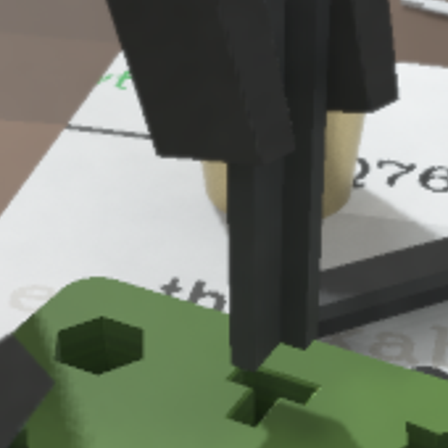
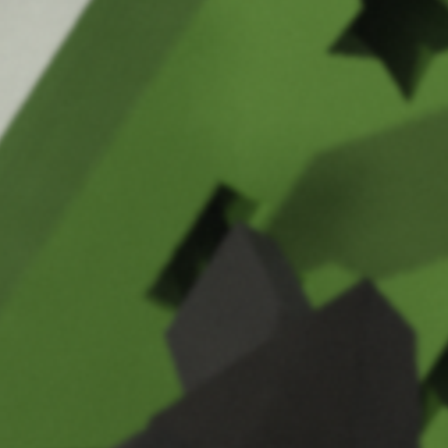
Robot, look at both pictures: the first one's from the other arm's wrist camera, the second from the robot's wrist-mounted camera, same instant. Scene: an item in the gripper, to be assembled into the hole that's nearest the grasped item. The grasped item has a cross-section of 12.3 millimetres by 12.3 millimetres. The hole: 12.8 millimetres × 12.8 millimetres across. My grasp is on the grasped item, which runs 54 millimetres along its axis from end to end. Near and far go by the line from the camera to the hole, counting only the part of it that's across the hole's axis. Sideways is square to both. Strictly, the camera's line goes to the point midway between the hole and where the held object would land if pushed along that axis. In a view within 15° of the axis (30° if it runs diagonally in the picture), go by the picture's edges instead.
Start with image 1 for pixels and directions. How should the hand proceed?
It's lined up and straight, so guide it straight in.
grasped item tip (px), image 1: [262, 349]
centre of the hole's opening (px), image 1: [261, 397]
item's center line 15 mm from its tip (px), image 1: [262, 261]
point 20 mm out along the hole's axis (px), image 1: [261, 285]
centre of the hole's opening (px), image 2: [241, 270]
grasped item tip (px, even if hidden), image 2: [256, 304]
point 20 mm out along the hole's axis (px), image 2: [281, 356]
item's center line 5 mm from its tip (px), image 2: [266, 326]
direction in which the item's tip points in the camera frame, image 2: [-0.24, -0.20, 0.95]
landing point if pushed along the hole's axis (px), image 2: [239, 269]
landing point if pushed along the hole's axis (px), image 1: [261, 396]
